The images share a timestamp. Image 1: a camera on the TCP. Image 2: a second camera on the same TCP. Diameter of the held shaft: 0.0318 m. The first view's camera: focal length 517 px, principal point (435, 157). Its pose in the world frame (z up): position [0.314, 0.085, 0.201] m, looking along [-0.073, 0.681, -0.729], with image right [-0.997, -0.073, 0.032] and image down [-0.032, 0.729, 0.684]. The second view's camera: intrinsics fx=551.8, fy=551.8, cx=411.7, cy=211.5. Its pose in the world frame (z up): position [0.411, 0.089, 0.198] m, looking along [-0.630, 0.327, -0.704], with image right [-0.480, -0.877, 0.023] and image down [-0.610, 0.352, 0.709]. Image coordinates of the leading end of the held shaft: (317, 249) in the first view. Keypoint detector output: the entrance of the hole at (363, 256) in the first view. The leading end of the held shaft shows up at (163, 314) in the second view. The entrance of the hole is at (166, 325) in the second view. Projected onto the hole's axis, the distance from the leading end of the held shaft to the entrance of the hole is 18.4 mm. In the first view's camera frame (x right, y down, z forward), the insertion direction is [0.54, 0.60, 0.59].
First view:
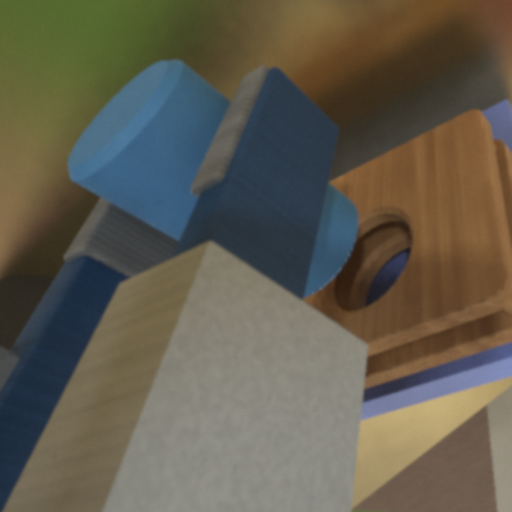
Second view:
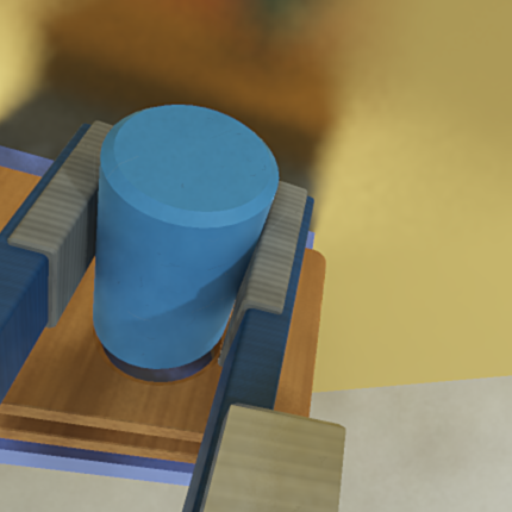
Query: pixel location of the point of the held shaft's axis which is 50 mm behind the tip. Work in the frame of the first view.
(159, 139)

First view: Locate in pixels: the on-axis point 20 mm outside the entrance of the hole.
(319, 222)

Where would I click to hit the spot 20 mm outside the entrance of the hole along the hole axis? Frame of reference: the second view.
(175, 287)

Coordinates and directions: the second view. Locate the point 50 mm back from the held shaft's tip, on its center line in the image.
(190, 188)

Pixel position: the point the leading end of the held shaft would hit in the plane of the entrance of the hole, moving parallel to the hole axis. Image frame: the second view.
(154, 349)

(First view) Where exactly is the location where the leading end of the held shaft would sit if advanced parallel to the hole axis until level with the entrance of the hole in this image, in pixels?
(359, 280)

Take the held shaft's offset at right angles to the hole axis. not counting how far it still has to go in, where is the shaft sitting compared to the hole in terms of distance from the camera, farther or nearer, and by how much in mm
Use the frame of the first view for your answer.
nearer, 5 mm

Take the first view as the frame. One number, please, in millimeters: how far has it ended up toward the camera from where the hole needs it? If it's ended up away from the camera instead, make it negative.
+5 mm

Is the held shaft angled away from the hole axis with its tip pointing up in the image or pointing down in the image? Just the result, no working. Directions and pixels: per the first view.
up
